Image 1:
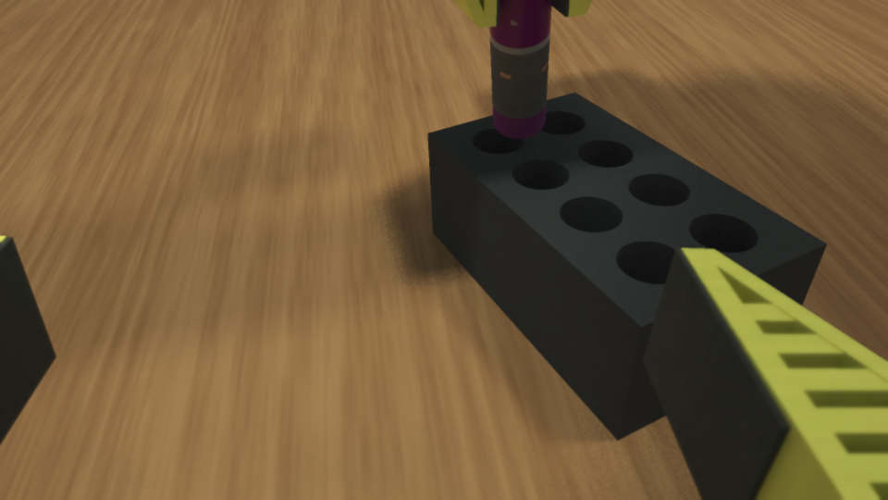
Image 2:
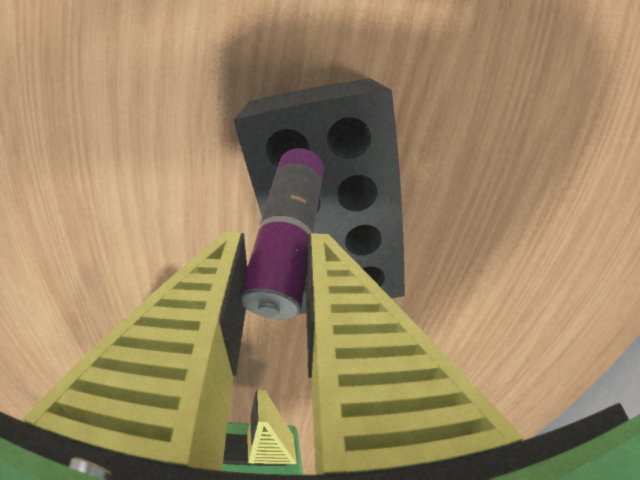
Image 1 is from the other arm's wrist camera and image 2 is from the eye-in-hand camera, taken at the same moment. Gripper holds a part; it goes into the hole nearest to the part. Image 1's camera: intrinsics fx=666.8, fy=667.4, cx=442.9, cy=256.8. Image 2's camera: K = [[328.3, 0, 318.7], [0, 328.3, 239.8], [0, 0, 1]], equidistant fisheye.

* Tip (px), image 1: (519, 120)
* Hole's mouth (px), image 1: (498, 140)
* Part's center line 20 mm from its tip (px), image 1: (519, 63)
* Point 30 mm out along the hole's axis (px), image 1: (500, 35)
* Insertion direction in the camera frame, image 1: [0.03, 0.78, 0.62]
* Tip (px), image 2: (301, 165)
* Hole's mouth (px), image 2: (287, 150)
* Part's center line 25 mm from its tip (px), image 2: (287, 223)
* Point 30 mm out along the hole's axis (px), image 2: (282, 187)
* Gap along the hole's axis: 7 mm
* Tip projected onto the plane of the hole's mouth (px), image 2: (301, 158)
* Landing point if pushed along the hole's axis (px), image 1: (518, 142)

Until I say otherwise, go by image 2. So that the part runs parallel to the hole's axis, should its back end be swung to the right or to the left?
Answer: Right

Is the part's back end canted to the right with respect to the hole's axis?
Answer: No

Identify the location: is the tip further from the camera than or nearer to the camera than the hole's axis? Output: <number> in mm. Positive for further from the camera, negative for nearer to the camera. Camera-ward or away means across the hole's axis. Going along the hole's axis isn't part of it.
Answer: 3

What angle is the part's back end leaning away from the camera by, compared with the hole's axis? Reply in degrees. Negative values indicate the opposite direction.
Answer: 18

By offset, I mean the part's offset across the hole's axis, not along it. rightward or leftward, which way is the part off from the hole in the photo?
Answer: rightward

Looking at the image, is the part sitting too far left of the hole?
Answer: No

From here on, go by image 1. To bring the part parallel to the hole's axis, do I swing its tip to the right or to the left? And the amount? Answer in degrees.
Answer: 2° left

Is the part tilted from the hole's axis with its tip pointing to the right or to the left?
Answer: Right
